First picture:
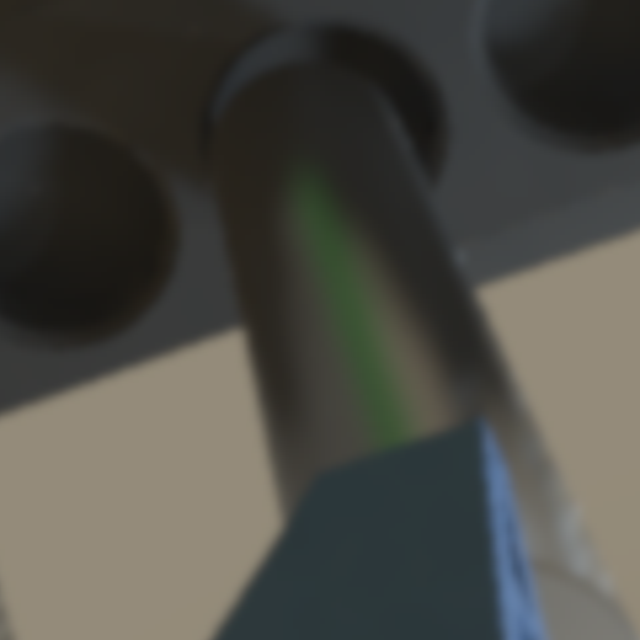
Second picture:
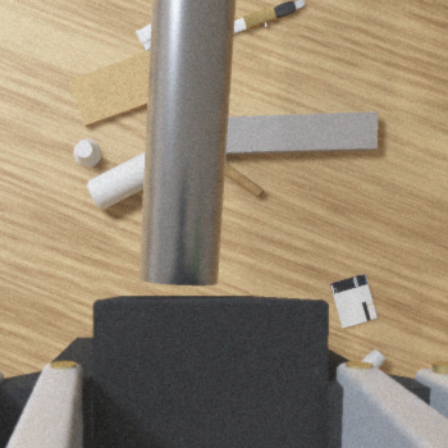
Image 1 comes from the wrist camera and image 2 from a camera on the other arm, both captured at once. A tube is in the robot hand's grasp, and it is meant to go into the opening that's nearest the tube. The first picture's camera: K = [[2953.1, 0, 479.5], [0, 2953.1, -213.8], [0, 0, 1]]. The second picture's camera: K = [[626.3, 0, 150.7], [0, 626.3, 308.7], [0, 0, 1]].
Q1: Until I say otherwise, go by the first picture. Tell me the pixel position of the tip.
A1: (306, 155)
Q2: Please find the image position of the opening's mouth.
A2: (324, 134)
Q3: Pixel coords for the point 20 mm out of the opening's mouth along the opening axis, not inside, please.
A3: (327, 204)
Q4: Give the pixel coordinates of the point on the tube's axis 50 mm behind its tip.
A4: (356, 308)
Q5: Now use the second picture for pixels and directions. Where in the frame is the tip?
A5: (178, 281)
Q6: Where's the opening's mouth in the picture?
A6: (179, 297)
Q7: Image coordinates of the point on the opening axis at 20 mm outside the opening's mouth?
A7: (179, 216)
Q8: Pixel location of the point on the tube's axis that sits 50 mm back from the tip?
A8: (189, 76)
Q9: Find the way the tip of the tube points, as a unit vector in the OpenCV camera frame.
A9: [-0.05, 0.99, 0.13]
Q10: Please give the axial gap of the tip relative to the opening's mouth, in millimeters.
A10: 4 mm
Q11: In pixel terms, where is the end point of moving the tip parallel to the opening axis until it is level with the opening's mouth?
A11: (178, 296)
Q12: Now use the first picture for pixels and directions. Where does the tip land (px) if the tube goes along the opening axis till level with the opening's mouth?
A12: (305, 142)
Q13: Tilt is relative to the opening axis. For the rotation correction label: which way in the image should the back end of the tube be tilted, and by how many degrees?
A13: Left, 5°
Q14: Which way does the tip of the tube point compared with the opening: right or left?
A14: Left
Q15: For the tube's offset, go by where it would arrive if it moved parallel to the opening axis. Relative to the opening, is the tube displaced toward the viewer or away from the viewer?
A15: Away from the viewer
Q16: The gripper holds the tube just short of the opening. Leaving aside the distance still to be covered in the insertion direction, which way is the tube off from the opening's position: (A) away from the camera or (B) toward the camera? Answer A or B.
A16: A
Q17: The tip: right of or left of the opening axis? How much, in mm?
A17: left, 2 mm
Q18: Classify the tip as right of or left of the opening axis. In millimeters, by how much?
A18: left, 2 mm
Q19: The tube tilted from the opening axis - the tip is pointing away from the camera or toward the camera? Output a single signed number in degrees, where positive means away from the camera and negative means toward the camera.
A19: 5
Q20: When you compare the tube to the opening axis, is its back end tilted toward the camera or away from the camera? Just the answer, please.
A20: toward
